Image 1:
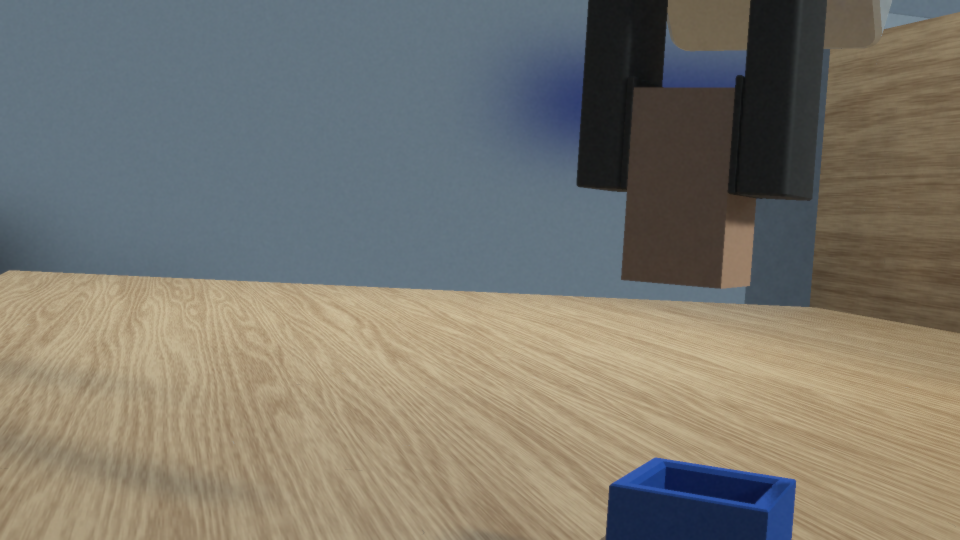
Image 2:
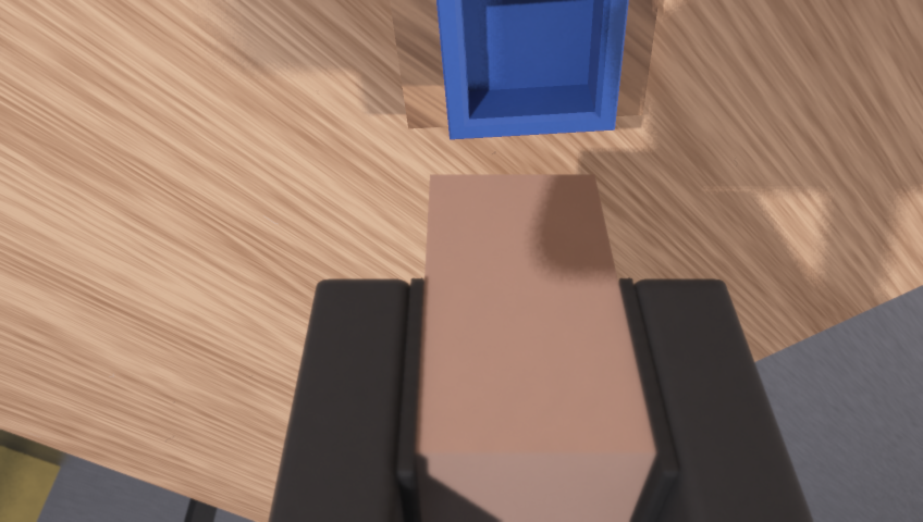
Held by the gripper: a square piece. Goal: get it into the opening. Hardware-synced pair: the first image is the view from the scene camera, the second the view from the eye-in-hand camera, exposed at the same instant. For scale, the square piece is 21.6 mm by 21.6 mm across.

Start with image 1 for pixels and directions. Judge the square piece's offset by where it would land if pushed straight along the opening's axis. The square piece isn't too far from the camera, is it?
No, it isn't.
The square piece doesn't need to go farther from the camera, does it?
Yes, it does.
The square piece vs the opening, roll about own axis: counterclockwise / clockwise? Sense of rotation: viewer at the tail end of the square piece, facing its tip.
clockwise
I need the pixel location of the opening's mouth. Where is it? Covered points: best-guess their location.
(706, 481)
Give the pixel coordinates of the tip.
(686, 283)
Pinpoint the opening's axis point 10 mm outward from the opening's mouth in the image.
(709, 435)
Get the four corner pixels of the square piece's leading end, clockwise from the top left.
(620, 280), (656, 277), (749, 285), (720, 288)
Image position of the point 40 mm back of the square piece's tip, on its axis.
(699, 95)
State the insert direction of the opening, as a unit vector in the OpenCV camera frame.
[-0.07, 1.00, 0.05]
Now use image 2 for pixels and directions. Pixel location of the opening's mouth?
(532, 61)
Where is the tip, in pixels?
(508, 234)
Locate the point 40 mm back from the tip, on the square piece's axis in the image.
(527, 503)
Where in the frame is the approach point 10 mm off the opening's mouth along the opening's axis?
(536, 90)
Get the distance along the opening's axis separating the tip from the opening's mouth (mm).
42.6 mm
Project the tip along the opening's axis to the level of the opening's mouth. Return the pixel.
(496, 78)
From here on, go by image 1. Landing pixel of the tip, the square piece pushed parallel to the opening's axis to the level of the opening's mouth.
(671, 479)
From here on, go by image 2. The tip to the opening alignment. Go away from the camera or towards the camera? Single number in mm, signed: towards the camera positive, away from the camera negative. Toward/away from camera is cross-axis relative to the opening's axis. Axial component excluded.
2.5
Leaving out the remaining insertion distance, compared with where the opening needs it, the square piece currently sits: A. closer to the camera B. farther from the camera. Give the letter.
B
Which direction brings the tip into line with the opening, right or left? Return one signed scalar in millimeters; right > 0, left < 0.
7.0
